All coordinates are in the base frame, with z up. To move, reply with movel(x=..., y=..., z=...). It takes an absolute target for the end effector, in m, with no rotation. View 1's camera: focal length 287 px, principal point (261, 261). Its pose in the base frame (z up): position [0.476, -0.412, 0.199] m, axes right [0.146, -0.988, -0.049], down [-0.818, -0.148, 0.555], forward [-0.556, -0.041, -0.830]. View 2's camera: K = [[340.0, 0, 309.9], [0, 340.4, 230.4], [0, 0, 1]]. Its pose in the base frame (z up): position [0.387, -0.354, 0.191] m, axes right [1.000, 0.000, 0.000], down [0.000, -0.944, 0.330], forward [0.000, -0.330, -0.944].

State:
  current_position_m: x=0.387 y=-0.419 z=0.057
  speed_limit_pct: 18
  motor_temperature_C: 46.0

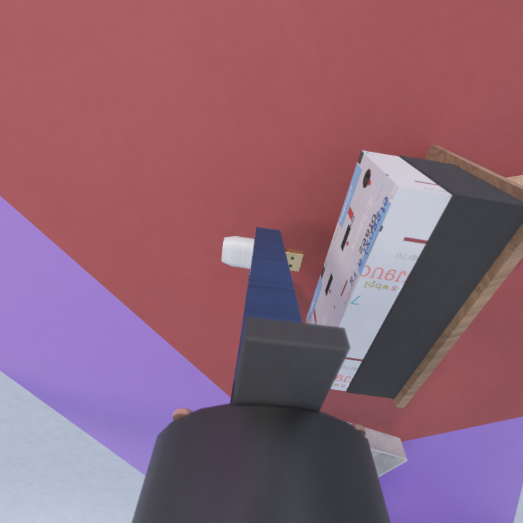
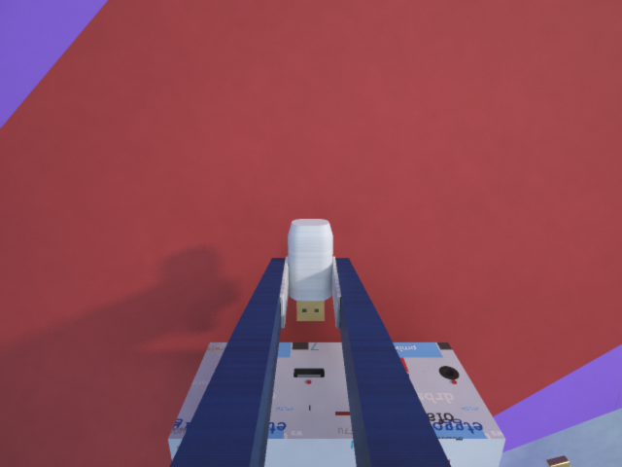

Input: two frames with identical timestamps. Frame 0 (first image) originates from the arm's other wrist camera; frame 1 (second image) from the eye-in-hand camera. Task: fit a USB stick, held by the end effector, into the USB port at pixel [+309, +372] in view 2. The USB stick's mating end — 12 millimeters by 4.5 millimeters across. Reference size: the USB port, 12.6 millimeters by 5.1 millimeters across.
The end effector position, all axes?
x=0.387 y=-0.419 z=0.057
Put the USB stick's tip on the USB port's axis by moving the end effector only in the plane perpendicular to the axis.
movel(x=0.386, y=-0.419, z=0.075)
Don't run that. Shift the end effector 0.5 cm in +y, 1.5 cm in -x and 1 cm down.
movel(x=0.372, y=-0.414, z=0.047)
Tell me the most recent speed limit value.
18%
